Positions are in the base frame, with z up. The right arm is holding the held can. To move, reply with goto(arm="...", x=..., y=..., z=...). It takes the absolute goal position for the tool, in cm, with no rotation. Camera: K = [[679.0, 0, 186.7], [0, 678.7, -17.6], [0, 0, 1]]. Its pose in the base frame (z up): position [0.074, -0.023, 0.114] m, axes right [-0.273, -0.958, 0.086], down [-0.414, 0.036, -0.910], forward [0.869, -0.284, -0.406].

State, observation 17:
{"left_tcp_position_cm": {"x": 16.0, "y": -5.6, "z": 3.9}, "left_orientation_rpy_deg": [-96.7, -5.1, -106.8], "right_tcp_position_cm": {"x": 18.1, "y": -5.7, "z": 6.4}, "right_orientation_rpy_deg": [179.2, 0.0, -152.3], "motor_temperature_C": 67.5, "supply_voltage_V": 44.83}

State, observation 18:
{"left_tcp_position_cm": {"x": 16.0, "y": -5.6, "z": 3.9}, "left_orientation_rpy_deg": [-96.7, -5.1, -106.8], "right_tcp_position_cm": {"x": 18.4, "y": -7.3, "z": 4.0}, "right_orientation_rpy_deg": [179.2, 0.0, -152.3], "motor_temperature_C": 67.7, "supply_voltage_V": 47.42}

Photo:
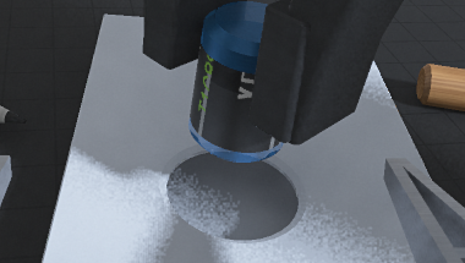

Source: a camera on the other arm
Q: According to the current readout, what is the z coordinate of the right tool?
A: 4.0
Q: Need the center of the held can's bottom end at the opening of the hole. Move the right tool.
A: goto(arm="right", x=18.0, y=-7.3, z=2.9)
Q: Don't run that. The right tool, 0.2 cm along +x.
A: goto(arm="right", x=18.6, y=-7.3, z=4.0)
